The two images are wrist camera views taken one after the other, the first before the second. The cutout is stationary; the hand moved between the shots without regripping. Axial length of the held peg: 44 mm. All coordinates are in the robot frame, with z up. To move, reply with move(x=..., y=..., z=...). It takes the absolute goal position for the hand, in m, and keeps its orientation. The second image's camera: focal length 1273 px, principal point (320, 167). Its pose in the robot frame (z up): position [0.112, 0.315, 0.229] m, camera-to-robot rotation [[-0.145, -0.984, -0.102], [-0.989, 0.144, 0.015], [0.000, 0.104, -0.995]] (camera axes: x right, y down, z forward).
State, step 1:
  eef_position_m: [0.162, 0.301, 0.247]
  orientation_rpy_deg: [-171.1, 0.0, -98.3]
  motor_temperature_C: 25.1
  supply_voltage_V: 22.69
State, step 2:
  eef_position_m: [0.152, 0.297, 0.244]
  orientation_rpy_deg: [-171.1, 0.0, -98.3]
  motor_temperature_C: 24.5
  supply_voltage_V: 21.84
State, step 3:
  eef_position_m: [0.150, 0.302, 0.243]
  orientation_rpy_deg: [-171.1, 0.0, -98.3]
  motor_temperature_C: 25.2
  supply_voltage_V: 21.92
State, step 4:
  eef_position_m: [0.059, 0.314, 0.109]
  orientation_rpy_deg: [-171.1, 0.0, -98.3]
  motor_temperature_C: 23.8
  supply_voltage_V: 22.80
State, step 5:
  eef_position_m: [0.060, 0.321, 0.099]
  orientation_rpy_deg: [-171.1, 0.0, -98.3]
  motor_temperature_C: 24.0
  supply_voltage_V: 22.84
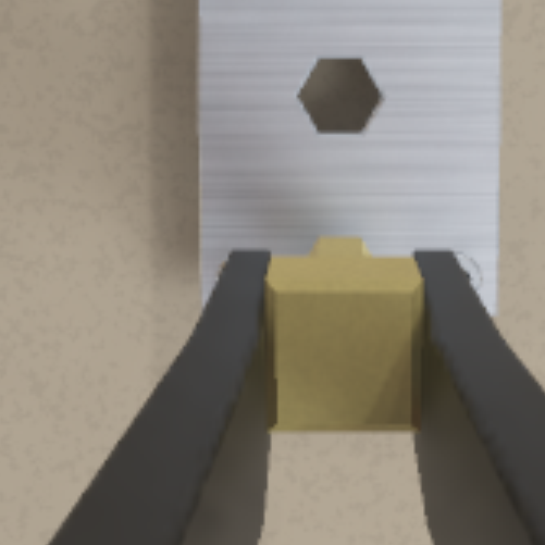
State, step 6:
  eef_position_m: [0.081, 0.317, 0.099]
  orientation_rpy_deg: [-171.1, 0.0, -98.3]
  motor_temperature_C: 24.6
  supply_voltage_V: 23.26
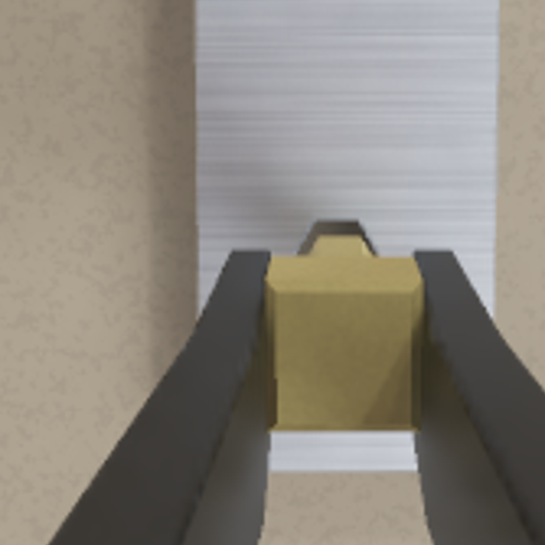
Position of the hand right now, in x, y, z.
[0.081, 0.317, 0.099]
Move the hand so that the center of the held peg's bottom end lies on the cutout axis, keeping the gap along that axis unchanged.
move(x=0.081, y=0.317, z=0.099)
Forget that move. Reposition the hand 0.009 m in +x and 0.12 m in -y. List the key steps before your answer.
Now at [0.081, 0.317, 0.099]
Move by [0.009, -0.120, 0.000]
x: 0.081 + 0.009 = 0.090
y: 0.317 - 0.120 = 0.197
z: 0.099 + 0.000 = 0.099
Answer: move(x=0.090, y=0.197, z=0.099)
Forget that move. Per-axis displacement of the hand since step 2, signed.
[-0.071, 0.020, -0.145]
